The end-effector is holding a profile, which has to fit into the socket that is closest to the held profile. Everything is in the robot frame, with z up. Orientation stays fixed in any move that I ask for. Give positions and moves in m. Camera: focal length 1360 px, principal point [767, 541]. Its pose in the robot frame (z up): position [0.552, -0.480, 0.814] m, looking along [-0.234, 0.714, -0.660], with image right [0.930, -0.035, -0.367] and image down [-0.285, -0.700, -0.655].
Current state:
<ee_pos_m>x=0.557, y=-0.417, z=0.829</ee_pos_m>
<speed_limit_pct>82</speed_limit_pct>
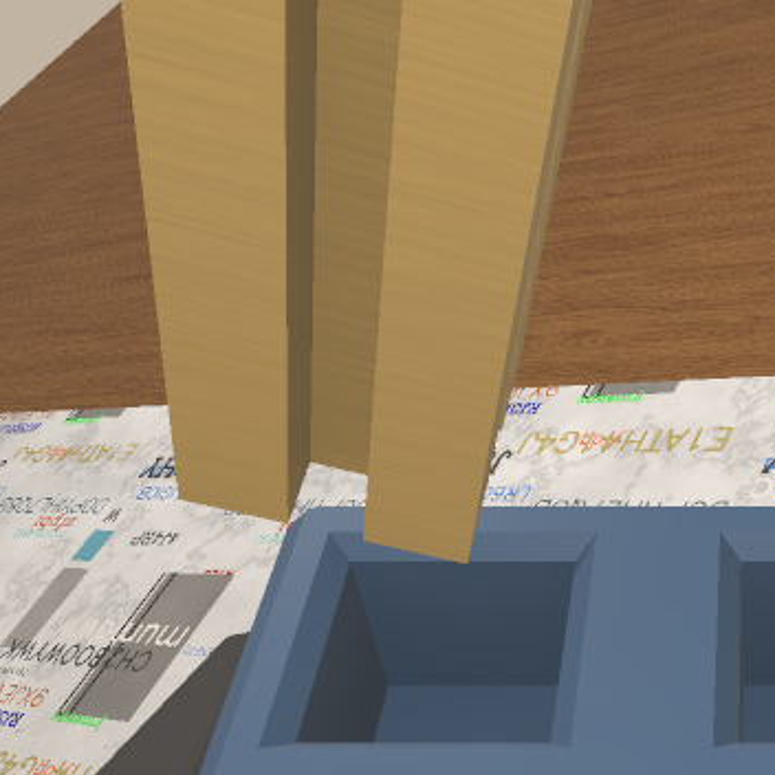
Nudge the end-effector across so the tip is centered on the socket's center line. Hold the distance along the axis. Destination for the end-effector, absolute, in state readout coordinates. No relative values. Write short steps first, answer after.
Now at x=0.557, y=-0.417, z=0.829
Move by x=0.002, y=0.000, z=-0.001
x: 0.557 + 0.002 = 0.559
y: -0.417 + 0.000 = -0.417
z: 0.829 - 0.001 = 0.828
=> x=0.559, y=-0.417, z=0.828
